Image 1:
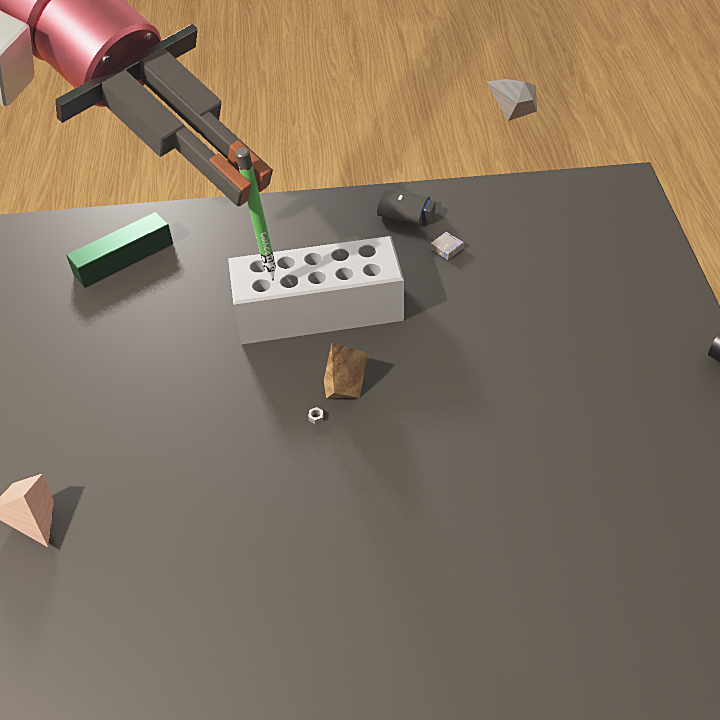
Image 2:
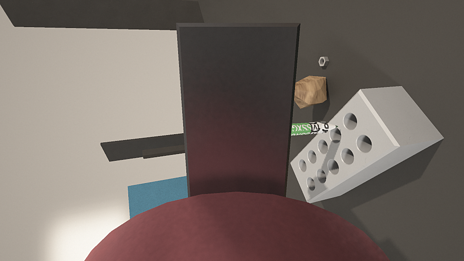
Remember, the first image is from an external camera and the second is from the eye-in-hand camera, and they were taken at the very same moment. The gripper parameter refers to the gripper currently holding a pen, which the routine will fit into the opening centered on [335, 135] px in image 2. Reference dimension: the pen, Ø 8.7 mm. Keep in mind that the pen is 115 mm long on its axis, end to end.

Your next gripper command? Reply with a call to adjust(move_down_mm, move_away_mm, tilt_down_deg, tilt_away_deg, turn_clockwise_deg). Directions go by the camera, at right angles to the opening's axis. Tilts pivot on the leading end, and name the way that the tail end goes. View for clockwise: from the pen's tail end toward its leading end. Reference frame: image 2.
adjust(6.7, 9.4, 3, 3, 0)
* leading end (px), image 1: (273, 280)
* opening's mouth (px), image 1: (289, 281)
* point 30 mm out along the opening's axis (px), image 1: (285, 250)
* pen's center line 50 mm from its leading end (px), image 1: (260, 228)
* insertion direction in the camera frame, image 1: [0.03, 0.65, 0.76]
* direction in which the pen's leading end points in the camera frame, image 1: [0.09, 0.62, 0.78]
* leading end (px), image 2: (337, 126)
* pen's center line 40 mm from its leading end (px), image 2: (295, 129)
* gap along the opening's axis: 0.004 m
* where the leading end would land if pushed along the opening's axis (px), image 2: (342, 125)
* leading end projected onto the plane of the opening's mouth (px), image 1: (273, 285)
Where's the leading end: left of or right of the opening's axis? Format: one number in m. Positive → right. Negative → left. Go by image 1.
-0.011
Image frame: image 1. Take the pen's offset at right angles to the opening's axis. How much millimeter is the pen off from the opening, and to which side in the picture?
11 mm to the left
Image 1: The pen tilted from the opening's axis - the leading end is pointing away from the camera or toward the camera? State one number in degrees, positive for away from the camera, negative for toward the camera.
1.3
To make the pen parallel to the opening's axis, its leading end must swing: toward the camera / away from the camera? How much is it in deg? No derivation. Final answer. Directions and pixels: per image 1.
toward, 1.3 degrees
